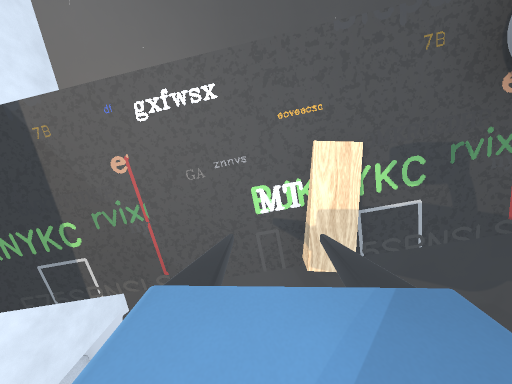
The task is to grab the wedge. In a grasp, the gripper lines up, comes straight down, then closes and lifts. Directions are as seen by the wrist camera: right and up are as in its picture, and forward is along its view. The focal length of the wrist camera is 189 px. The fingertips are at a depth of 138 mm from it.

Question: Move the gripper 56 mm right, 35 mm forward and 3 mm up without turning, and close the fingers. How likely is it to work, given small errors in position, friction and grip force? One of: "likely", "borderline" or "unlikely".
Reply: borderline
